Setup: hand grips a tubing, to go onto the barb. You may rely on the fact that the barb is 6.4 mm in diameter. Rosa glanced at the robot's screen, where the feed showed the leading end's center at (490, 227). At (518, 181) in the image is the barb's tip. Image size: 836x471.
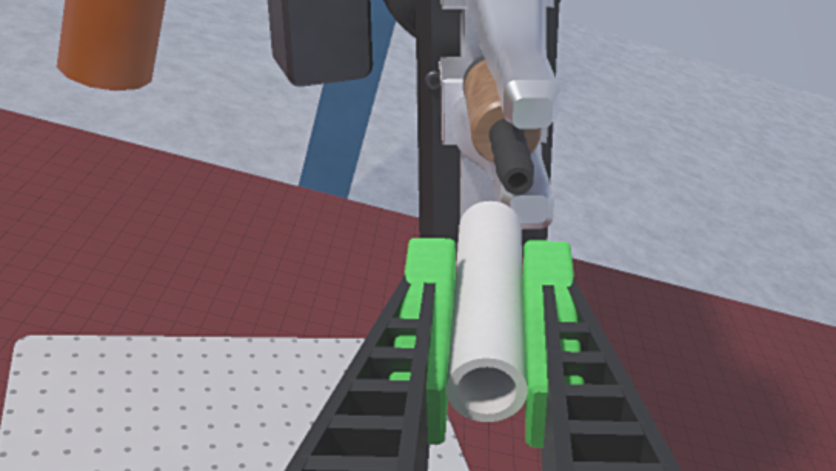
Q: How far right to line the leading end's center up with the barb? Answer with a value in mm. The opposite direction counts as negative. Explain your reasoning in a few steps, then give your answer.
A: Leading end at (490, 227), barb at (518, 181)
Gap along the axis ≈ 9.7 mm
Pushed straight on, it lands at (485, 196)
Its miss has a component of 35.2 px left
Scale that way ≈ 6.19 px/mm
Offset = 35.2 / 6.19 = 5.7 mm
Answer: 5.7

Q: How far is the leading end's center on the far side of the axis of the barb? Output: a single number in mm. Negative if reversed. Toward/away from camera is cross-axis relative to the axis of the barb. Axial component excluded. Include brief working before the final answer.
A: Leading end at (490, 227), barb at (518, 181)
Gap along the axis ≈ 9.7 mm
Pushed straight on, it lands at (485, 196)
Its miss has a component of 8.5 px to the far side
Scale that way ≈ 5.46 px/mm
Offset = 8.5 / 5.46 = 1.6 mm
Answer: 1.6

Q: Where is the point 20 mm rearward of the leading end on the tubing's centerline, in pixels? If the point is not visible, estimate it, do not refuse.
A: (488, 305)

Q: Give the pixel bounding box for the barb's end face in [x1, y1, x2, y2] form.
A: [502, 167, 533, 195]

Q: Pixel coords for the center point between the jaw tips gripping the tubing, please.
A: (489, 267)

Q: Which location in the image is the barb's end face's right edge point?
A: (533, 178)

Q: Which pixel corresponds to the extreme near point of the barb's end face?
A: (515, 167)

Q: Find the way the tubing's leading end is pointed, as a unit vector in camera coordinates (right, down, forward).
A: [0.01, -0.41, 0.91]

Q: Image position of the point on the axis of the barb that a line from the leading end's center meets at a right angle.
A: (525, 210)

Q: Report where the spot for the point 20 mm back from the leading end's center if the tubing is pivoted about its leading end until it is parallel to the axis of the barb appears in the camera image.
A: (502, 304)
